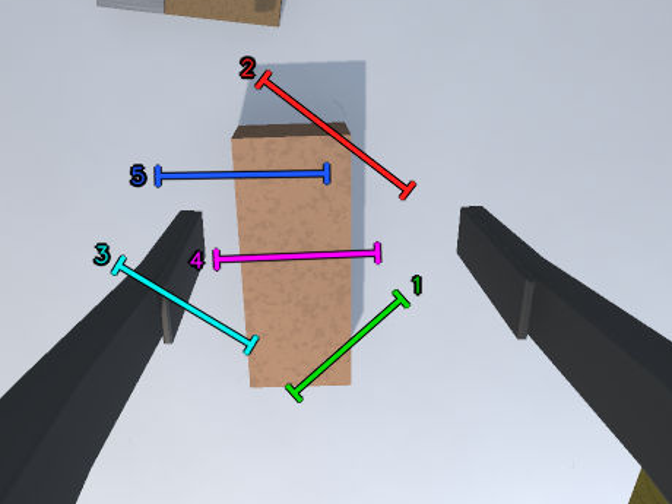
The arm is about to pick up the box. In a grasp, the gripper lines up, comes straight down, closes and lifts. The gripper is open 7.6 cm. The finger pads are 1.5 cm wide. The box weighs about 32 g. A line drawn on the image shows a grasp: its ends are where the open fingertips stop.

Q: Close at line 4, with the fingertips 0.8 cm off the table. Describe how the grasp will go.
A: It's held firmly, and lifts cleanly.
